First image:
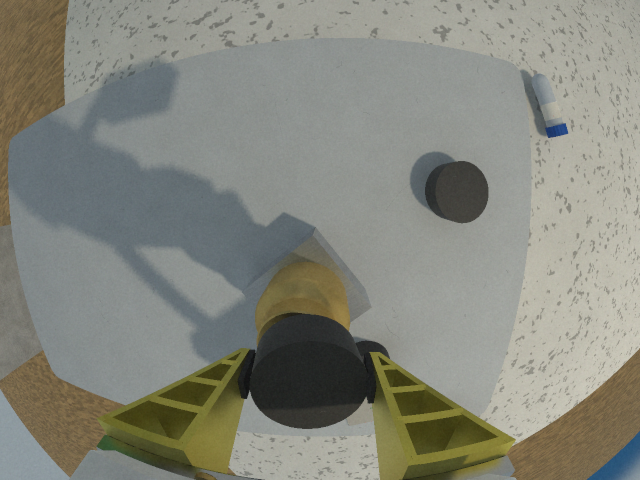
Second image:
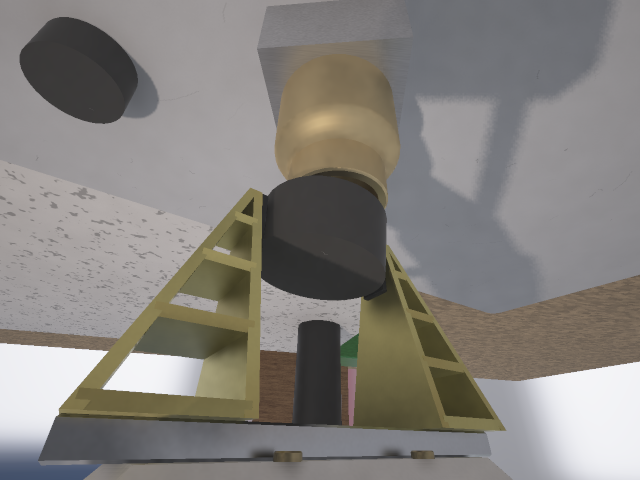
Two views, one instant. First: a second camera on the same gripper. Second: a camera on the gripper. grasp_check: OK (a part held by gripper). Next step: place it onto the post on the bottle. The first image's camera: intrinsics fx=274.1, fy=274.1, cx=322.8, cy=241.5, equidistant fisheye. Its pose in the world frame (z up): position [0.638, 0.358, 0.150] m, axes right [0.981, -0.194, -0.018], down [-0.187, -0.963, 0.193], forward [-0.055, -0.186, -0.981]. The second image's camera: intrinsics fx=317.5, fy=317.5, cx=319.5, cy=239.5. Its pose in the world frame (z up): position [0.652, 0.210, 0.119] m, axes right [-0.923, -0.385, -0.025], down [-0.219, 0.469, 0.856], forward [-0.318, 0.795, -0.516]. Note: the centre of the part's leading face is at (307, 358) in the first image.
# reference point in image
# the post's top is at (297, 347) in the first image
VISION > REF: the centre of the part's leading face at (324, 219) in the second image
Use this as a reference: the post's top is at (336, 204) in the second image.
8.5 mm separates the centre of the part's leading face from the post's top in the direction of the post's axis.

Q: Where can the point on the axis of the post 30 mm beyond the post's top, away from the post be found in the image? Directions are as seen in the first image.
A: (288, 393)
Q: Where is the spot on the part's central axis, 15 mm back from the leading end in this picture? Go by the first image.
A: (309, 381)
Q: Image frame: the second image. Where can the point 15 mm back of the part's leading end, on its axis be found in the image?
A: (318, 256)
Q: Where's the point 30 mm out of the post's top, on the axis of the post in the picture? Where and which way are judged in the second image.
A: (337, 280)
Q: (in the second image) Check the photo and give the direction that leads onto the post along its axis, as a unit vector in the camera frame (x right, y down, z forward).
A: [0.03, -0.86, 0.52]
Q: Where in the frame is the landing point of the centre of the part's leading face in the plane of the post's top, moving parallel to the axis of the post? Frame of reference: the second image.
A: (325, 199)
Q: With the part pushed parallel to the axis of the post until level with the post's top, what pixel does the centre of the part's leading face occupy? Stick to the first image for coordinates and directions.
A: (308, 347)
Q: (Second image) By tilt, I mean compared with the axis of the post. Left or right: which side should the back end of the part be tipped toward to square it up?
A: Right
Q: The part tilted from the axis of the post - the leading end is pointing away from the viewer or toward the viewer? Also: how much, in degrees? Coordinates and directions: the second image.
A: 3 deg away
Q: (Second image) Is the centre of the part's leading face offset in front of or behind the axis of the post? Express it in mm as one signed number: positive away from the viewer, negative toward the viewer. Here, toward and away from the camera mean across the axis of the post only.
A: -2.7
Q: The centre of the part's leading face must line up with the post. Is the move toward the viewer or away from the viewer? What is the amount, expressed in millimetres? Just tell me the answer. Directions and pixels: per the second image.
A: 2.7 mm away
